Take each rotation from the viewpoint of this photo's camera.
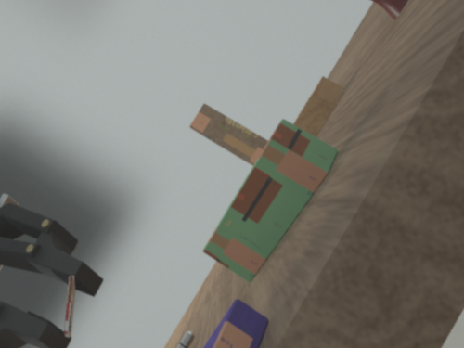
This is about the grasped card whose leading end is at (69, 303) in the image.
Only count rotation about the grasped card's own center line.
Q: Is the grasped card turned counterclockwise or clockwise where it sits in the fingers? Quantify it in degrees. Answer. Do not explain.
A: Counterclockwise, 25°
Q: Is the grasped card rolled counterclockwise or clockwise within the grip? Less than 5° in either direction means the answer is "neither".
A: Counterclockwise
